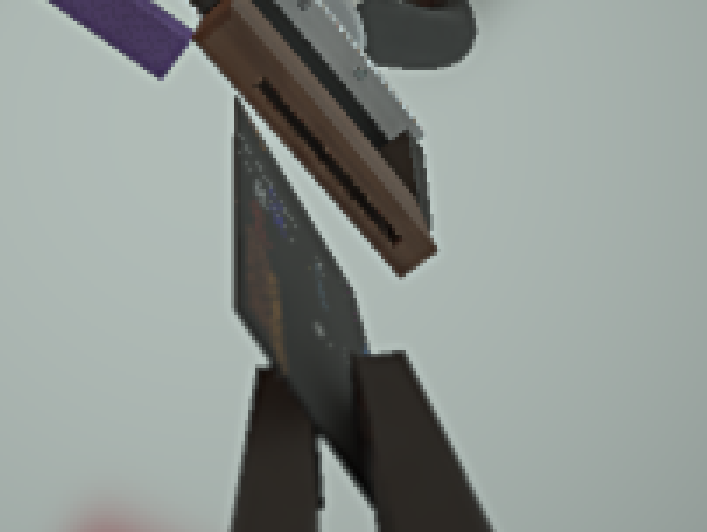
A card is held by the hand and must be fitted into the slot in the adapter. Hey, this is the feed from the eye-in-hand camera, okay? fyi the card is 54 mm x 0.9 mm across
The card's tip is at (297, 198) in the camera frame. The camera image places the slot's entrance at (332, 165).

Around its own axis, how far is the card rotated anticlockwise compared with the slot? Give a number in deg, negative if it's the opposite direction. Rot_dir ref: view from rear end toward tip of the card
-10
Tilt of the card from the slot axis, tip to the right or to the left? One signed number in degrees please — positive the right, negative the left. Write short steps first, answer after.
Tip at (297, 198)
50 mm back along its center line: (319, 317)
If it were straight, that would be at (309, 318)
The difference has a component of 10.4 px to the right
At about 6.21 px/mm, that's 10.4 / 6.21 = 1.7 mm
Its rear end leans asin(1.7 / 50) = 2° that way, so its tip points to the left
=> -2
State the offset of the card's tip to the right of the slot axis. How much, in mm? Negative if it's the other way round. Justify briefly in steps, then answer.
Tip at (297, 198), slot at (332, 165)
Gap along the axis ≈ 24.0 mm
Pushed straight in, it lands at (293, 161)
Its miss has a component of 37.0 px to the left
Scale that way ≈ 4.02 px/mm
Offset = 37.0 / 4.02 = 9.2 mm
=> -9.2
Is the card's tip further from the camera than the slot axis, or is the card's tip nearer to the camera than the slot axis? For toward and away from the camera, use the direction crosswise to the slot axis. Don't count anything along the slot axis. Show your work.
Tip at (297, 198), slot at (332, 165)
Gap along the axis ≈ 24.0 mm
Pushed straight in, it lands at (293, 161)
Its miss has a component of 11.3 px nearer to the camera
Scale that way ≈ 3.77 px/mm
Offset = 11.3 / 3.77 = 3.0 mm
=> nearer
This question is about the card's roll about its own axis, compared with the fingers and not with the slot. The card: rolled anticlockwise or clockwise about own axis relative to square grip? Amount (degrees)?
23 deg anticlockwise
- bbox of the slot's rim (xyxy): [255, 78, 401, 245]
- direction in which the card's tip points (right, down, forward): [0.02, -0.30, 0.95]
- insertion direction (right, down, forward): [0.06, -0.30, 0.95]
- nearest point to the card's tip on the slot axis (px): (340, 203)
